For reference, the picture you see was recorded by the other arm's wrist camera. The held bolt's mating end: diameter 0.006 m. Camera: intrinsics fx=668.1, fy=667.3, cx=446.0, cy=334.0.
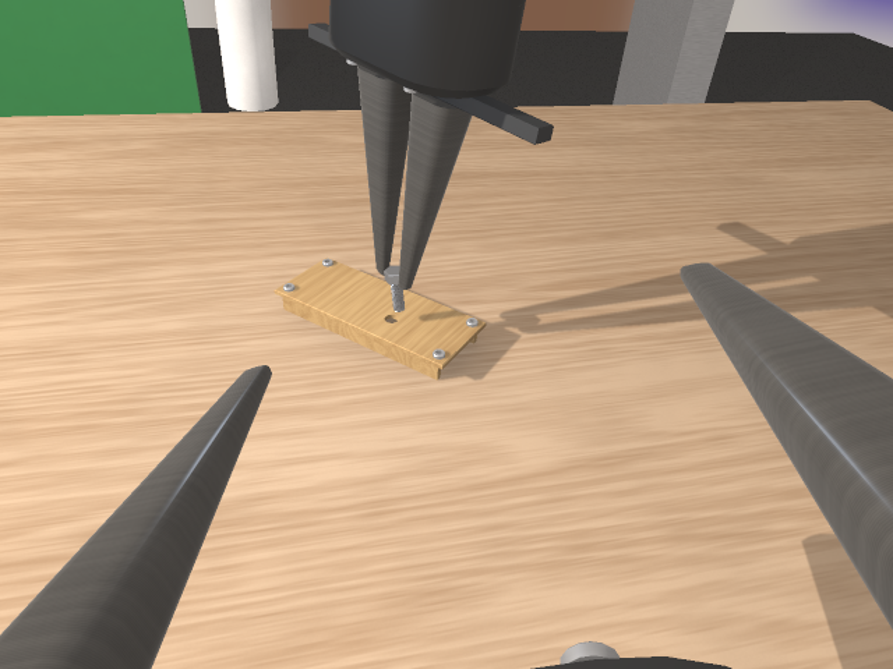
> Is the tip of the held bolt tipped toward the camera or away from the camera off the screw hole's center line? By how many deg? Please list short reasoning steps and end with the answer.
If it were straight, the held bolt would be seen about 54° from end-on
It's seen about 54° from end-on
Its upper end leans 54 - 54 = 0°
=> 0°

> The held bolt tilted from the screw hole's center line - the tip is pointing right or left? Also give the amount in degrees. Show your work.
Tip at [399, 308]
20 mm back along its center line: [395, 275]
If it were straight, that would be at [399, 275]
The difference has a component of 4.6 px left
At about 2.07 px/mm, that's 4.6 / 2.07 = 2.2 mm
Its upper end leans asin(2.2 / 20) = 6° that way, so its tip points right
=> Right, 6°
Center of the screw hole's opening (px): [391, 318]
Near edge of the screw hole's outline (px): [391, 323]
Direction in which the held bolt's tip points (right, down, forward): [0.05, 0.78, 0.62]
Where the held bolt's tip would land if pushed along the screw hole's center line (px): [398, 321]
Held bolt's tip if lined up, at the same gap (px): [391, 306]
